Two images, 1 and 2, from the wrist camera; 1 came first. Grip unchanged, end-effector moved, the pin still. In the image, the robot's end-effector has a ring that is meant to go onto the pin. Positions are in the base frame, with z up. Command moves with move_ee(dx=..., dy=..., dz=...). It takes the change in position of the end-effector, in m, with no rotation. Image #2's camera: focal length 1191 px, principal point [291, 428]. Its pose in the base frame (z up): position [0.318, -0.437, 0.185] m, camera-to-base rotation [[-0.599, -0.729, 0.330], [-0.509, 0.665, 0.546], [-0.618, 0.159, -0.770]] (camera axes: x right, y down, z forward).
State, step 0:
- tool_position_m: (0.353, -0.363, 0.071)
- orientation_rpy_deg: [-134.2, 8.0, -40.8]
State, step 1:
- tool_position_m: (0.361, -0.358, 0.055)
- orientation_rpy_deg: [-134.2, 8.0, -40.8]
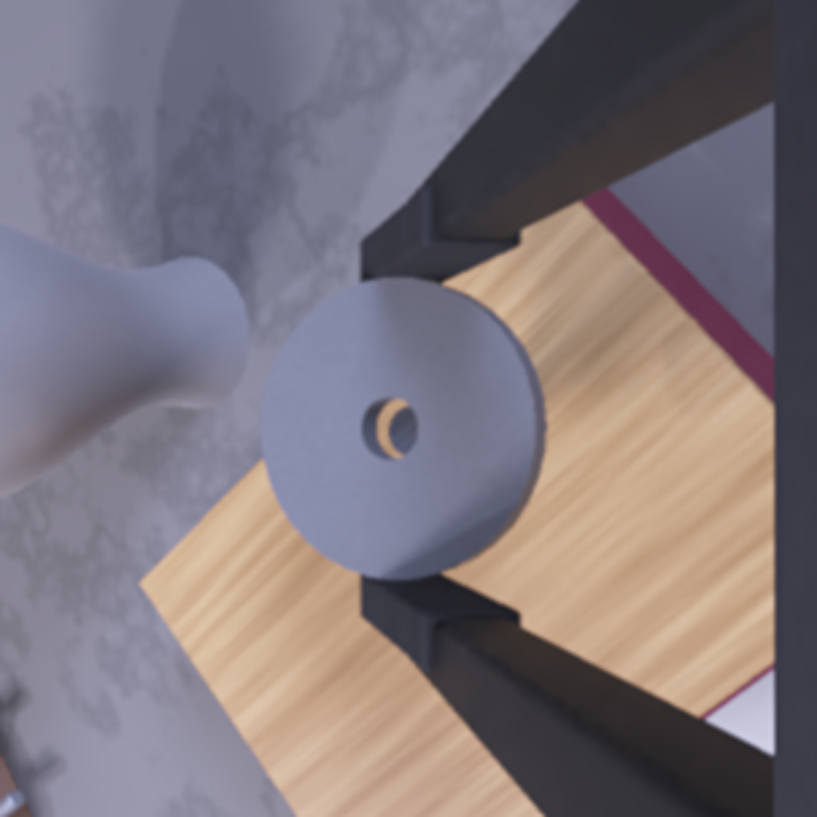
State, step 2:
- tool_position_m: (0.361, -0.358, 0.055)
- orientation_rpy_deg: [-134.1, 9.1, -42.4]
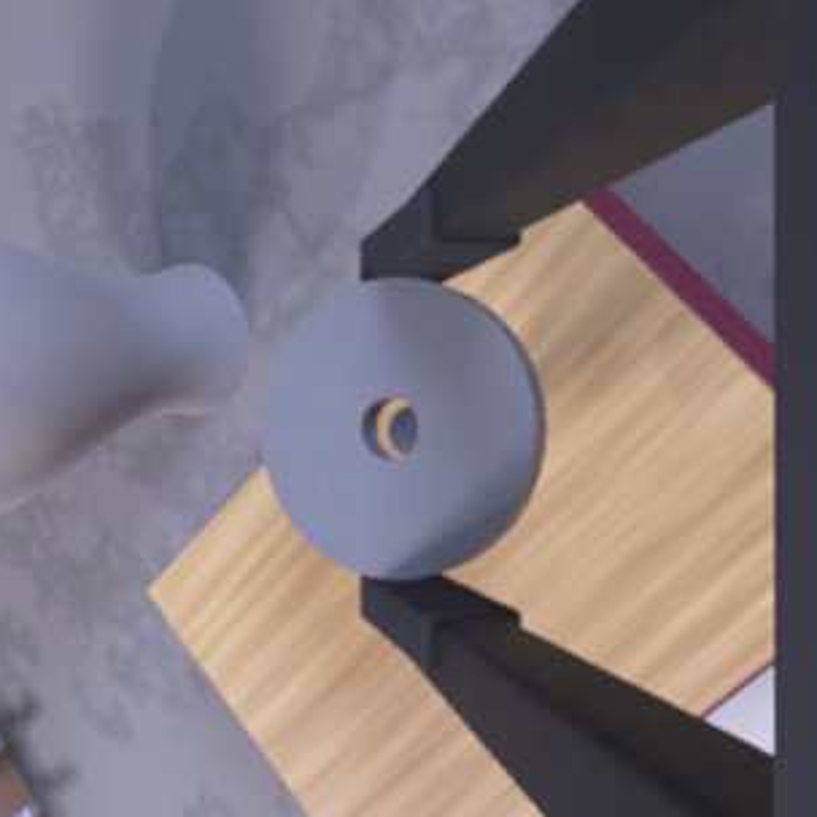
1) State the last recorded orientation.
[-134.1, 9.1, -42.4]
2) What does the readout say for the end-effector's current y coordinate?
-0.358 m
